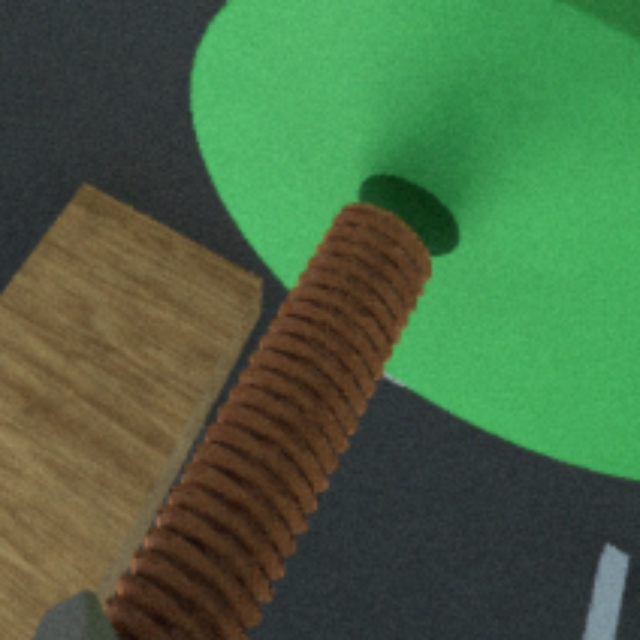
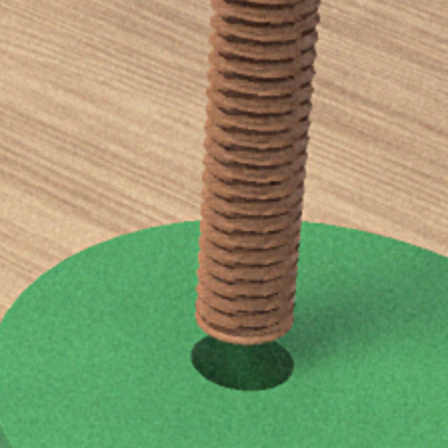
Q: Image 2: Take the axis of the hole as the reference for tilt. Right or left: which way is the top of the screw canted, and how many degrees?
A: Left, 4 degrees
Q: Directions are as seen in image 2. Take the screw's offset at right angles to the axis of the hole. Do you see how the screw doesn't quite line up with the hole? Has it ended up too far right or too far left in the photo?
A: It's ended up too far left.
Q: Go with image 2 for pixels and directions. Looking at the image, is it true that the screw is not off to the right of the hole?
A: Yes
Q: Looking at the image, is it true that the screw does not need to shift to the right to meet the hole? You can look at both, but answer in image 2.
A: No
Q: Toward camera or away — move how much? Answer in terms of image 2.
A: 1.6 mm toward the camera.
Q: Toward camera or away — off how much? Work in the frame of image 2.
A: 1.6 mm away from the camera.
